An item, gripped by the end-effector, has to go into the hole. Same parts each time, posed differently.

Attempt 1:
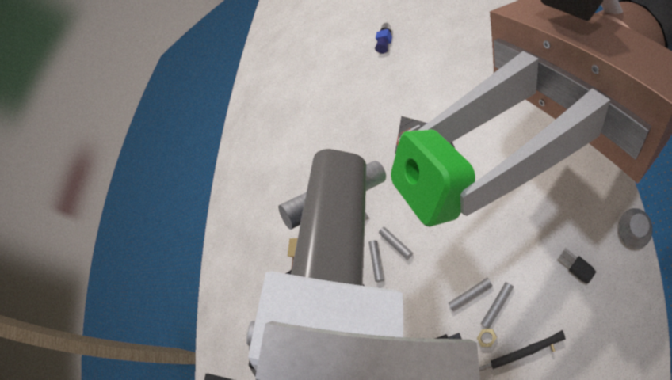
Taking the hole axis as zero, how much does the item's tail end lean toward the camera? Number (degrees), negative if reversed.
8

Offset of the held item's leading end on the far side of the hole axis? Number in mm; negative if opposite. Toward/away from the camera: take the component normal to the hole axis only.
-1.4

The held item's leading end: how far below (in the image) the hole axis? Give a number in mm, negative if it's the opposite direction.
-2.0

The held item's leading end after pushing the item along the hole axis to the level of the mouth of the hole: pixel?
(412, 166)

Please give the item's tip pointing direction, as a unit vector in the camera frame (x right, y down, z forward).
[0.81, -0.39, 0.44]

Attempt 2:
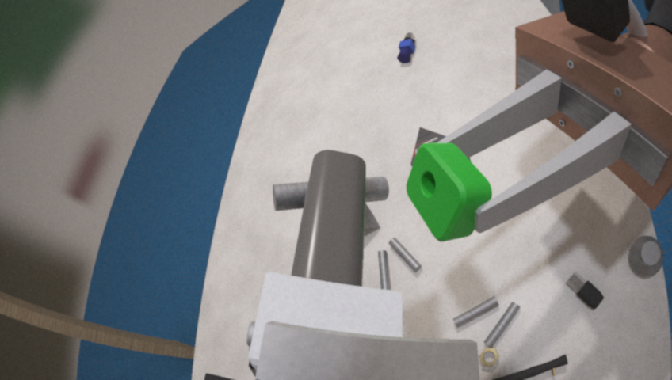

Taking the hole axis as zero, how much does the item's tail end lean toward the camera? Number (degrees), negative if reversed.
0

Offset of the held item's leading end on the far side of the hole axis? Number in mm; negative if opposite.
-0.2

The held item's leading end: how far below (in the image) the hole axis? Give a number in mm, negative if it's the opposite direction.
0.2

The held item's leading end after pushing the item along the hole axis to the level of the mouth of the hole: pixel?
(427, 184)

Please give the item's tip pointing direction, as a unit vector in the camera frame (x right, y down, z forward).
[0.95, -0.08, 0.30]

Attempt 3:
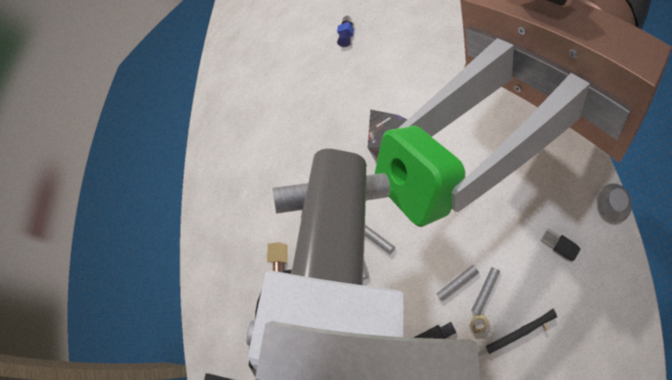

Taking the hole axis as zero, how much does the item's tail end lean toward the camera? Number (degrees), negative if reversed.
-13

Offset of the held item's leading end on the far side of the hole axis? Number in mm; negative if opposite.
-3.7

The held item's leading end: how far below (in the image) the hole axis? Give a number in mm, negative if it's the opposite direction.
4.0

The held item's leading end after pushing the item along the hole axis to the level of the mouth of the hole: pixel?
(405, 179)

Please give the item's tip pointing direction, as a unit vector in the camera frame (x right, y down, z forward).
[0.97, -0.13, 0.21]

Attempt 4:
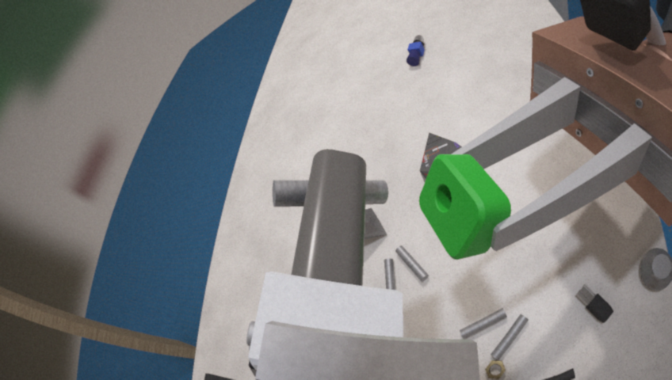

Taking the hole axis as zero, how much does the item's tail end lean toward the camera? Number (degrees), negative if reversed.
2

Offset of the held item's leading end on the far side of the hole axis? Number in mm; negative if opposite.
9.7

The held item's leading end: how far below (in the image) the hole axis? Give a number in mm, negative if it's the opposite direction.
-4.5

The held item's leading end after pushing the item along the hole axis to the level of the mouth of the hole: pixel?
(429, 188)

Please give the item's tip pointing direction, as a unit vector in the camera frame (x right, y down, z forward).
[0.95, -0.01, 0.32]

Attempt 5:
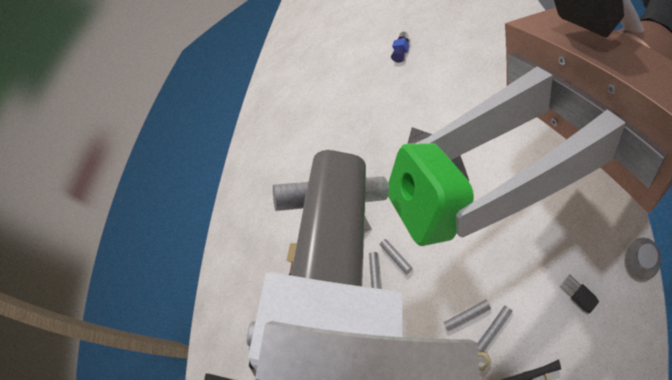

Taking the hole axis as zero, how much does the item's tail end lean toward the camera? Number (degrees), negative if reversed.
0

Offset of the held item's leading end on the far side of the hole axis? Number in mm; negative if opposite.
0.0

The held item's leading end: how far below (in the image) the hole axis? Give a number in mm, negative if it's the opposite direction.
0.0

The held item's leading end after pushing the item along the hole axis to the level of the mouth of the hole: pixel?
(407, 186)

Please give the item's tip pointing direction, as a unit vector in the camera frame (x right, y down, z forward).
[0.95, -0.08, 0.30]

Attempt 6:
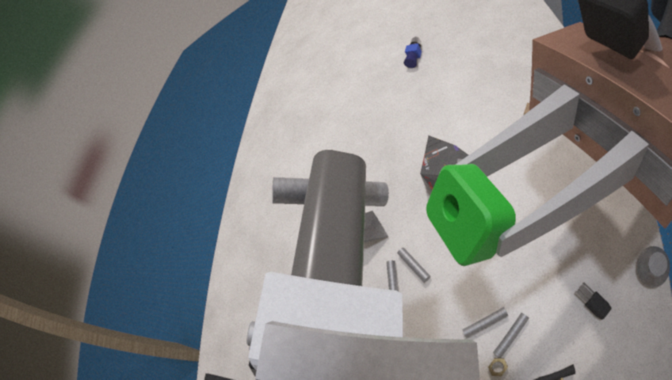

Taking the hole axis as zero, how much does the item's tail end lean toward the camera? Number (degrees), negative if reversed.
-3

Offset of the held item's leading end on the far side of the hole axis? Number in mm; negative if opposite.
5.4

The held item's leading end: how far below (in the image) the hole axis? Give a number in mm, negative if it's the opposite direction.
-8.6

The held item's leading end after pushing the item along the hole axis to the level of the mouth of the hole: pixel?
(440, 188)

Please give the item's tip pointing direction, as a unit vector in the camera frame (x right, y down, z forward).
[0.97, 0.04, 0.24]

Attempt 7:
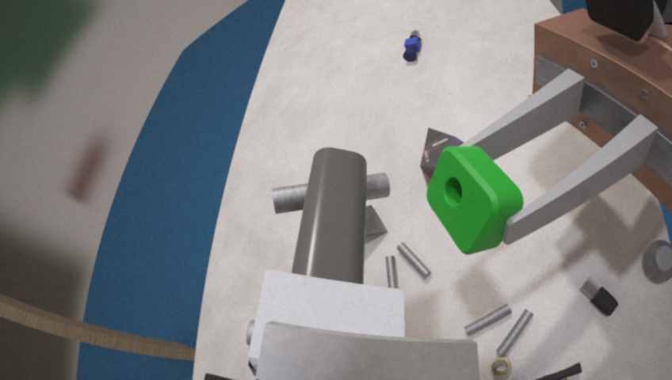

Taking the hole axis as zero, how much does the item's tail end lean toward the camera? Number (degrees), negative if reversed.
-10

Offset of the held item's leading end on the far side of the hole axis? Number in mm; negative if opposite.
11.5

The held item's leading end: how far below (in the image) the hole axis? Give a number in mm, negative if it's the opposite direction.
-5.1

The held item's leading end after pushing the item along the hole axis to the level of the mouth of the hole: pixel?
(434, 180)

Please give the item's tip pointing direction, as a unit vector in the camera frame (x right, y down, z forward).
[0.98, -0.14, 0.14]

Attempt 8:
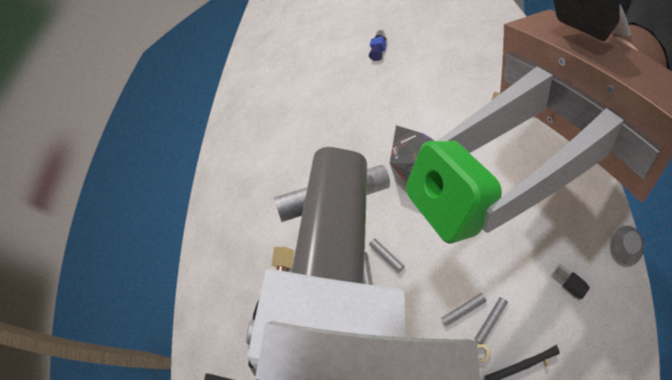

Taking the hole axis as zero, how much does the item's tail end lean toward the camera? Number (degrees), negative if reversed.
-13

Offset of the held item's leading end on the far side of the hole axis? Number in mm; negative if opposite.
6.2

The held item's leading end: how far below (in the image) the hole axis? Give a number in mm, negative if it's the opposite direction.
-5.4

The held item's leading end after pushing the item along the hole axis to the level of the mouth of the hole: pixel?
(422, 172)

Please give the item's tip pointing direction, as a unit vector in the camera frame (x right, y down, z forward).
[0.94, -0.29, 0.20]
